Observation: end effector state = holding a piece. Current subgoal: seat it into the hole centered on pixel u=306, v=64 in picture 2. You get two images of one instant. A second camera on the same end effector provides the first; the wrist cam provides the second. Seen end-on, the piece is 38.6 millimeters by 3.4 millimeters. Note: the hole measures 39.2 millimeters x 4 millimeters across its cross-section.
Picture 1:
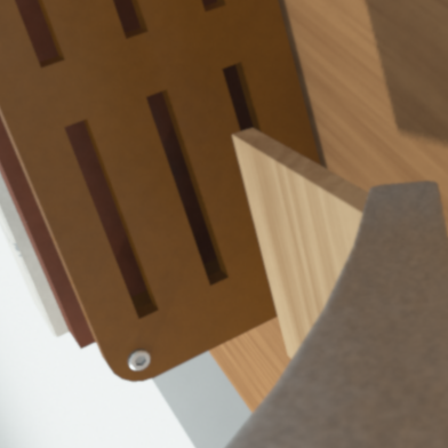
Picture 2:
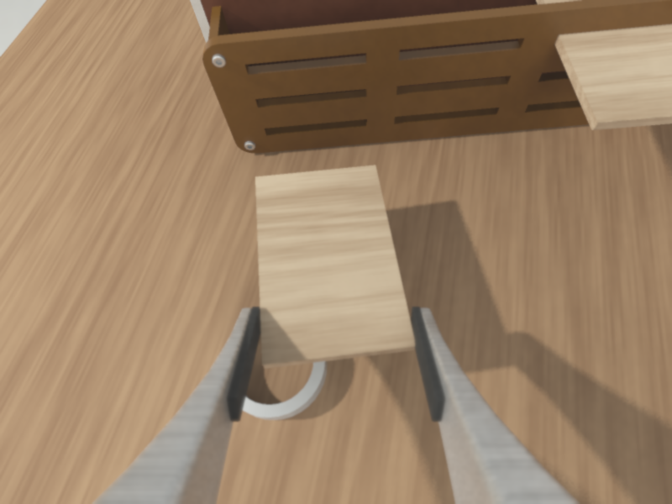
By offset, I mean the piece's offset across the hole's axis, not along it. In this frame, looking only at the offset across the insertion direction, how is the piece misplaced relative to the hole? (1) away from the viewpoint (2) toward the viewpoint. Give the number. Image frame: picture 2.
1
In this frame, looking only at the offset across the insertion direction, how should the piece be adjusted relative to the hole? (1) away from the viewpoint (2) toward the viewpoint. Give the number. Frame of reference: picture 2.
2
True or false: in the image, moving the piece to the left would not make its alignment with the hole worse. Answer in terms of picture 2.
True
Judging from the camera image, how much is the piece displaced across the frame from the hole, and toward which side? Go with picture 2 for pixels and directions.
1.9 mm toward the right
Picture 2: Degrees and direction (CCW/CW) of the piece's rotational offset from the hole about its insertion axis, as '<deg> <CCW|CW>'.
4 CW
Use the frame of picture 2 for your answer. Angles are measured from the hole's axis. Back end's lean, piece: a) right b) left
a
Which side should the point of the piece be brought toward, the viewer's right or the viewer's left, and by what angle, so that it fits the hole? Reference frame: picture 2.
The viewer's right, 4°
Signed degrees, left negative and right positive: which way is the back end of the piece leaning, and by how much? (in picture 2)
+4°
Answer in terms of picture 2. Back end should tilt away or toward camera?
away
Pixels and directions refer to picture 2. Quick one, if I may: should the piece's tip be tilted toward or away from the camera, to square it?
Toward
